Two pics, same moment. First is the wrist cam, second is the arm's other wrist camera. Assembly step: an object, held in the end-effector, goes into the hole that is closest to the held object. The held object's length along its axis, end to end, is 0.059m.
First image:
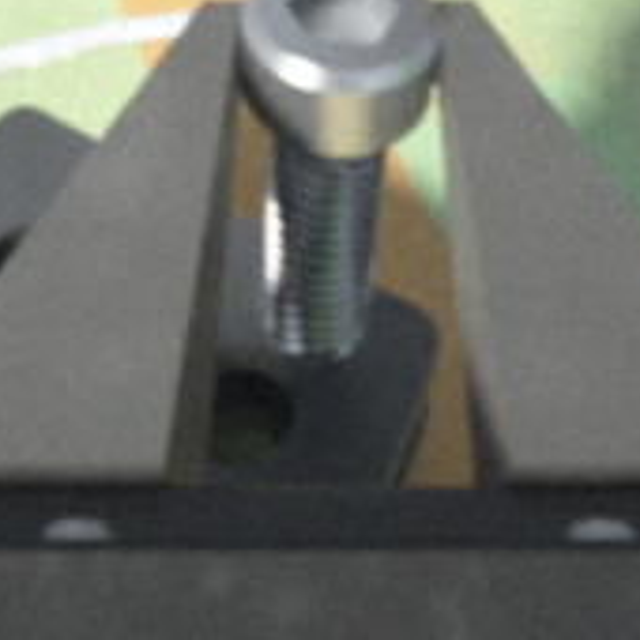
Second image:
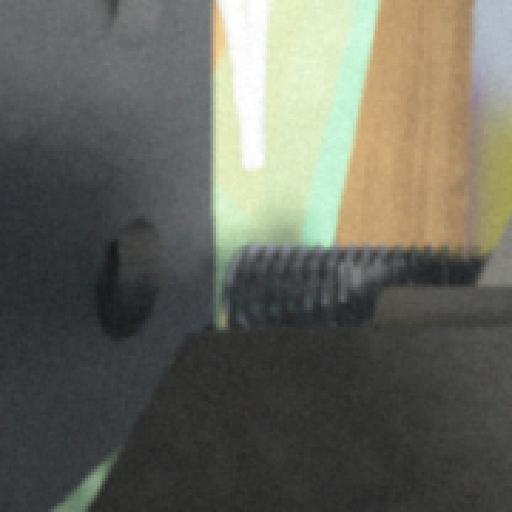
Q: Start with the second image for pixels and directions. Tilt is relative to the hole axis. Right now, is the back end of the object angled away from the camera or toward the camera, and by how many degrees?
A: Away from the camera, 3 degrees
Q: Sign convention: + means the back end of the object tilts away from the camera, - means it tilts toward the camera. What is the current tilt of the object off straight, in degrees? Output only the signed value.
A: +3
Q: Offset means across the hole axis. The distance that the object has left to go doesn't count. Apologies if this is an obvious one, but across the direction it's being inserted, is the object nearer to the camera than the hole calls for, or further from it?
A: further
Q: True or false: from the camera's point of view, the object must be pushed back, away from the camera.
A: False
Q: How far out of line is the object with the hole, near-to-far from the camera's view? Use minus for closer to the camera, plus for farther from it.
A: +12 mm
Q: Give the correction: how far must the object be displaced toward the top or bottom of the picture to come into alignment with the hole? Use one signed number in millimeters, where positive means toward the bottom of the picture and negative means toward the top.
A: -2 mm
